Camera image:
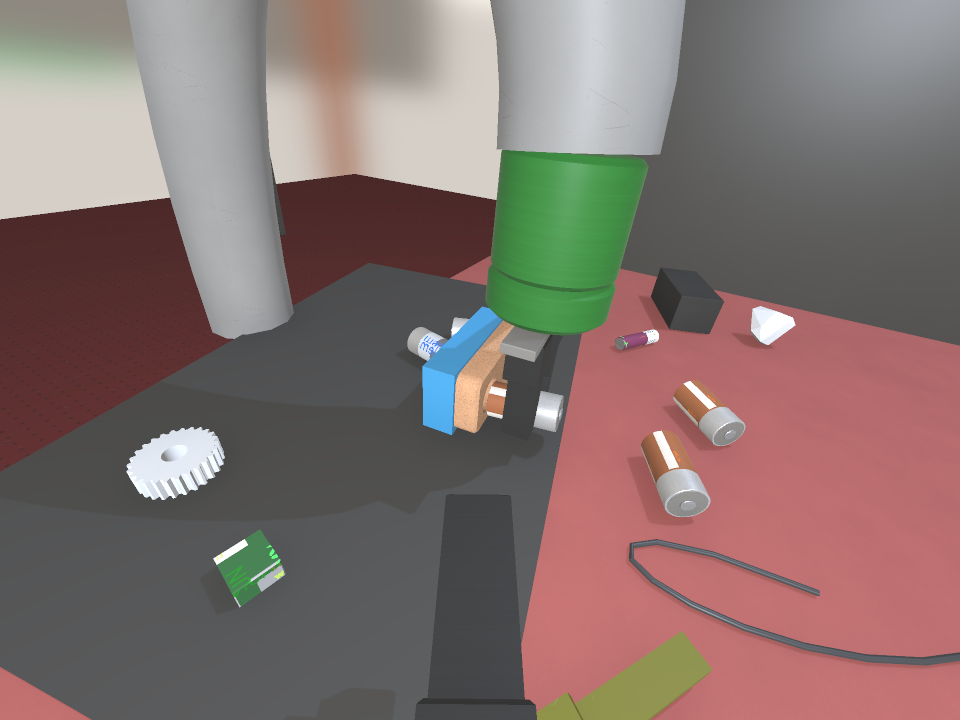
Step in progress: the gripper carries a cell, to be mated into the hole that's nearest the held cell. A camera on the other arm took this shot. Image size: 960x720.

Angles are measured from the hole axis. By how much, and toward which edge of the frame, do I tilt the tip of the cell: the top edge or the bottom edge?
4° toward the top edge
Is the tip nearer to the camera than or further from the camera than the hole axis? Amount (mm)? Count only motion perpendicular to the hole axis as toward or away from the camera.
Hard to tell from this view: somewhere between 2.0 mm nearer and 11.0 mm further. A closer look or another angle would help.
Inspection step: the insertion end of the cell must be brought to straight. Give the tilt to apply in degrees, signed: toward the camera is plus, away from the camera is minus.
3°
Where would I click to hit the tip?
(492, 398)
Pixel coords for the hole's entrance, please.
(489, 394)
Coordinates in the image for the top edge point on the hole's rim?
(495, 377)
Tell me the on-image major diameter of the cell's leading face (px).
35 px
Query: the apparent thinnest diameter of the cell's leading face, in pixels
10 px
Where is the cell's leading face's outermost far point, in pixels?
(496, 399)
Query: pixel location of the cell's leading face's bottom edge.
(488, 415)
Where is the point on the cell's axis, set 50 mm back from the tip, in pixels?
(559, 413)
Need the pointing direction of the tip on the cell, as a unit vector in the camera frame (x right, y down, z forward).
[-0.93, -0.19, 0.32]
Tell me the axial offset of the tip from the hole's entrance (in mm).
2.6 mm
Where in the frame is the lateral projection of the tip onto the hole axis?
(492, 395)
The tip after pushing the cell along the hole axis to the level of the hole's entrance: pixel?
(489, 397)
